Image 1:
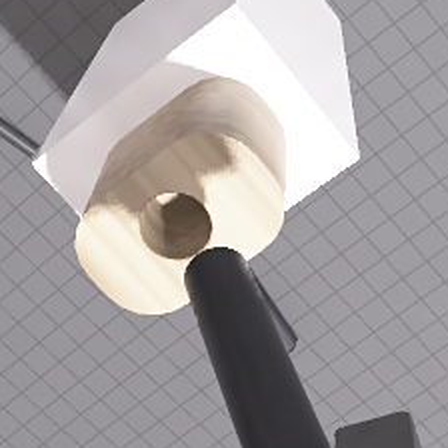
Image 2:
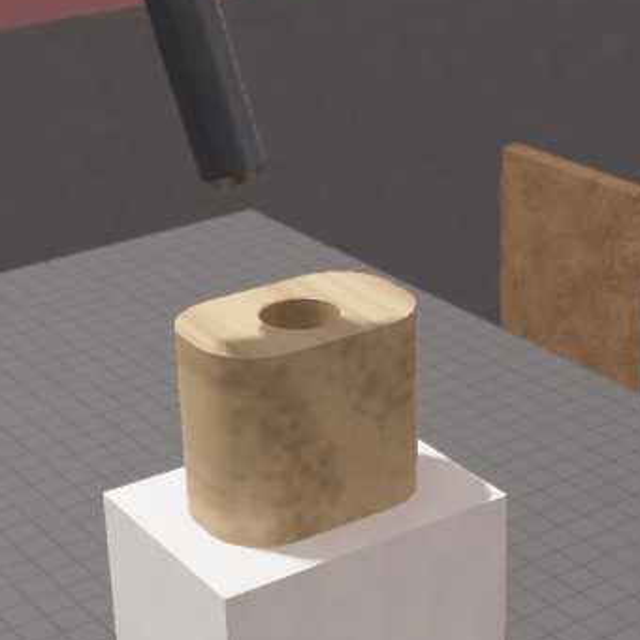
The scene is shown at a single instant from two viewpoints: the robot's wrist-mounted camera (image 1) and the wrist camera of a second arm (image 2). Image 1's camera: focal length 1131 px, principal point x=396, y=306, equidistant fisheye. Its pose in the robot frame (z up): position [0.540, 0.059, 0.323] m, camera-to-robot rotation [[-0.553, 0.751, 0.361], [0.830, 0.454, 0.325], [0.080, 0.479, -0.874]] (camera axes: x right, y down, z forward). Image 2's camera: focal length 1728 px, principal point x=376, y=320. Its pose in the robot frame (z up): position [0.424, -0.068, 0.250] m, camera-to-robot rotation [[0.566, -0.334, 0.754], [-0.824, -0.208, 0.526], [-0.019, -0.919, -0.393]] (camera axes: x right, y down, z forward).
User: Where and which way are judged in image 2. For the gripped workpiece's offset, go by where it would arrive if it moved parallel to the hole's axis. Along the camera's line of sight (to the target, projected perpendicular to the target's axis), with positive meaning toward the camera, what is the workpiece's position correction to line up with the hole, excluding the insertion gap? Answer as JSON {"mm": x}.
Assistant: {"mm": -2.0}
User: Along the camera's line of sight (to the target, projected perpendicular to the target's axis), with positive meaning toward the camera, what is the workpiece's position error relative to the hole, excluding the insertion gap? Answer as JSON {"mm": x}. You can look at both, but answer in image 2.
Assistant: {"mm": 2.0}
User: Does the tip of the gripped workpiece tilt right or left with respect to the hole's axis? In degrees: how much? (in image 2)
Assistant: Right, 14 degrees
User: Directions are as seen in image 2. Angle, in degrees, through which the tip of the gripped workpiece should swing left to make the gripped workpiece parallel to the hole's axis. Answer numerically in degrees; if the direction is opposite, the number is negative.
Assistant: 14
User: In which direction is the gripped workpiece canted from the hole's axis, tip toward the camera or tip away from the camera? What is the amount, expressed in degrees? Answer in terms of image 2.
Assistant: Toward, 7 degrees
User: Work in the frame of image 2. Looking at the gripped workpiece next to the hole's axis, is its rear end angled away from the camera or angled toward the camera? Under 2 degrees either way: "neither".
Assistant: Away
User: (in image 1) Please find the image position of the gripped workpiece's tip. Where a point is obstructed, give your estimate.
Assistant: x=214, y=269
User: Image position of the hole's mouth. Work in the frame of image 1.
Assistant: x=175, y=227
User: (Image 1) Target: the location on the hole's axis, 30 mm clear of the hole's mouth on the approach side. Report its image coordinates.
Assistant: x=156, y=310
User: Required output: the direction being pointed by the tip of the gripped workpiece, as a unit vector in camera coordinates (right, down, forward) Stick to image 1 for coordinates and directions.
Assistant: [-0.33, -0.54, 0.78]
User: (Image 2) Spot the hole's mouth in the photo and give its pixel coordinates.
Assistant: x=300, y=312
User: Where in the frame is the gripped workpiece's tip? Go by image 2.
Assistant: x=236, y=180
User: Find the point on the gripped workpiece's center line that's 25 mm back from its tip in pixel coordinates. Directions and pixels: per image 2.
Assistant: x=186, y=18
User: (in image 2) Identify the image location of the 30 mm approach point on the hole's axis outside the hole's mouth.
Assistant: x=292, y=127
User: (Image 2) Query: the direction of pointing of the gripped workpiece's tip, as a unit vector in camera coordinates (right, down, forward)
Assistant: [0.27, 0.92, 0.28]
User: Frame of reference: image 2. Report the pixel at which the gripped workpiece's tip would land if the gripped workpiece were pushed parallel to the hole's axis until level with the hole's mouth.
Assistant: x=244, y=320
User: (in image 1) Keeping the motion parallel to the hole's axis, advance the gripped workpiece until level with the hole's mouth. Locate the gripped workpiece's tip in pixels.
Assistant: x=222, y=210
